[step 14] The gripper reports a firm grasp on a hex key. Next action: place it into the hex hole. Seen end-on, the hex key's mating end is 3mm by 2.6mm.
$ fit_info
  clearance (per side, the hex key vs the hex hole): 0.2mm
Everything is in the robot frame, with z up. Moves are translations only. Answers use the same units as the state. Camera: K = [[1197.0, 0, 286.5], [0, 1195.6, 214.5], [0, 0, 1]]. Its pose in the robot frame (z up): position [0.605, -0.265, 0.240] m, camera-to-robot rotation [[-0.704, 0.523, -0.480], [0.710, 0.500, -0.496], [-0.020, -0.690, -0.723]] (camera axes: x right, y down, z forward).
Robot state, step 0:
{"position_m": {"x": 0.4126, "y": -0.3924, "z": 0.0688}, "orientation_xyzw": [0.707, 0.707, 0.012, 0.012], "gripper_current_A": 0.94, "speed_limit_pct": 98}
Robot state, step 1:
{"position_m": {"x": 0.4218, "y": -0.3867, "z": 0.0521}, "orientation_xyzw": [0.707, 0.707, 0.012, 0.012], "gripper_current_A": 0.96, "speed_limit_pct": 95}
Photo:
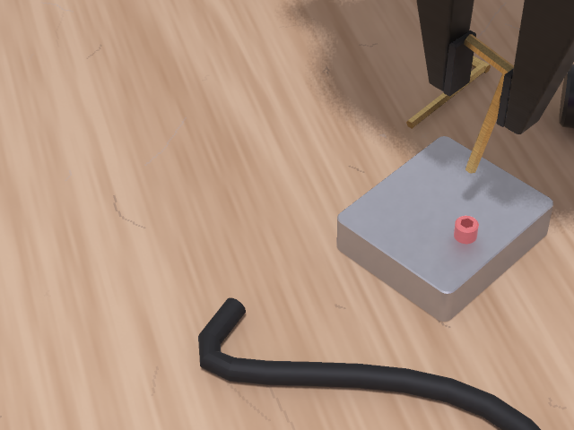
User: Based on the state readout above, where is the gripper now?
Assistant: {"x": 0.4218, "y": -0.3867, "z": 0.0521}

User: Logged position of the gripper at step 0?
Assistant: {"x": 0.4126, "y": -0.3924, "z": 0.0688}

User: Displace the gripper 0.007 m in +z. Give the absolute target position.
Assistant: {"x": 0.4218, "y": -0.3867, "z": 0.0591}

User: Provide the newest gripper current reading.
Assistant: 0.96 A
